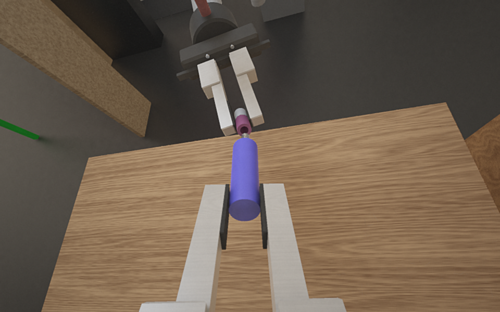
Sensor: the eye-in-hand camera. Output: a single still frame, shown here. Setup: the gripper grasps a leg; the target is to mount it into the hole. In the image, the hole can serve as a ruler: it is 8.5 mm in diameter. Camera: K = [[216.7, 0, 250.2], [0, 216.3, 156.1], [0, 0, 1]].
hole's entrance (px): (244, 130)
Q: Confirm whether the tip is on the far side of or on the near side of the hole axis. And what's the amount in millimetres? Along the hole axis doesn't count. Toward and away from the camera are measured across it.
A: 2.6 mm to the far side
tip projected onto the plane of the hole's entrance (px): (244, 132)
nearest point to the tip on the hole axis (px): (245, 134)
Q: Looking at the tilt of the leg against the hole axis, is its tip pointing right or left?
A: right
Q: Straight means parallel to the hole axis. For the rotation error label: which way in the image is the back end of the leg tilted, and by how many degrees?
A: Left, 6°
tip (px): (245, 136)
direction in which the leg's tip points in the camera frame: [-0.01, -0.54, 0.84]
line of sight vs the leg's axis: 27°
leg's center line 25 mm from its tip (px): (245, 149)
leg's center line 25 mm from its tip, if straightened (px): (248, 149)
